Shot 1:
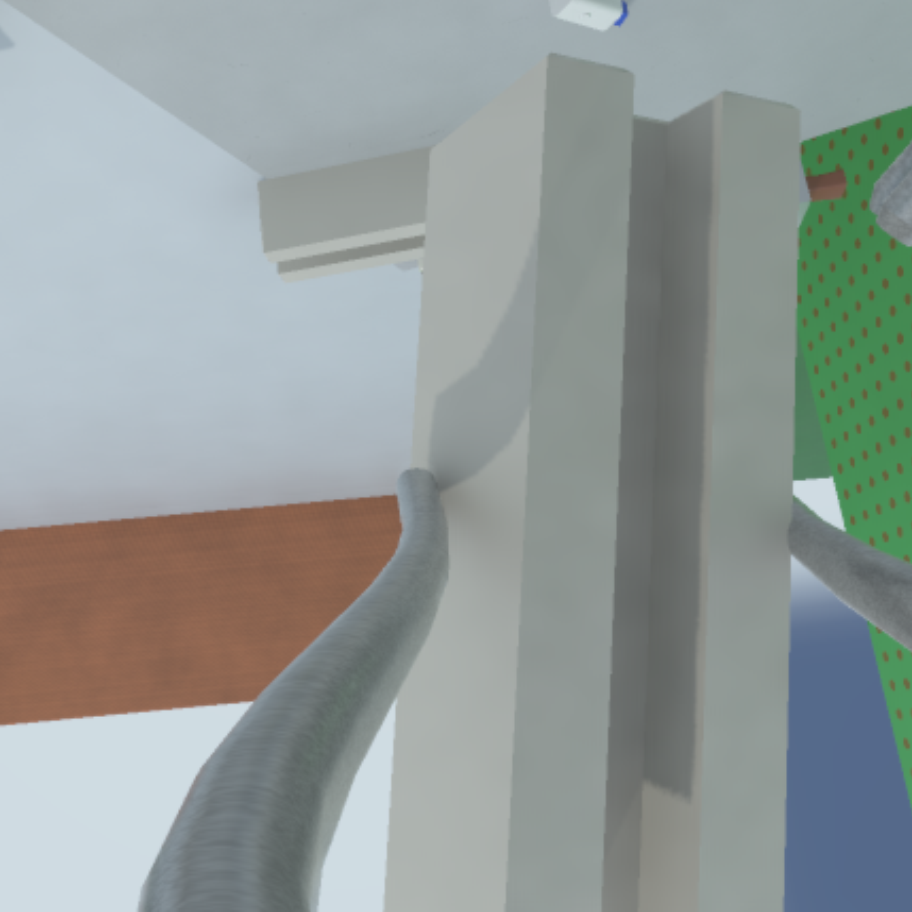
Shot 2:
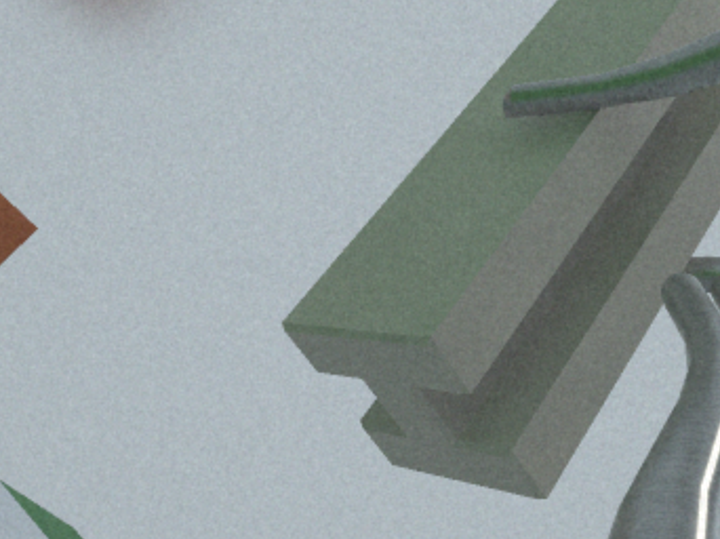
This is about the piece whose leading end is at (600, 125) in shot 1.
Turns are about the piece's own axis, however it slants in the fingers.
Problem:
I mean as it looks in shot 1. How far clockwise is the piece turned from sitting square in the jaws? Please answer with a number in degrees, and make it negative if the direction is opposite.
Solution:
16.7
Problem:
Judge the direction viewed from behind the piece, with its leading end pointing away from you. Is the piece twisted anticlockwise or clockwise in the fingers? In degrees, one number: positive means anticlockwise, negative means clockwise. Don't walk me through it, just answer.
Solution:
-16.7
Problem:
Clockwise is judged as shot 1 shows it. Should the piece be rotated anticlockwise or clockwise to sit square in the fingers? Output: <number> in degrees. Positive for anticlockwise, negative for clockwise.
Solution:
16.7
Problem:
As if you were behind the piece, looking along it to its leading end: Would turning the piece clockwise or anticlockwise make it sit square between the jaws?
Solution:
anticlockwise
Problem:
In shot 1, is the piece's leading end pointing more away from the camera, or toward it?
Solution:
away
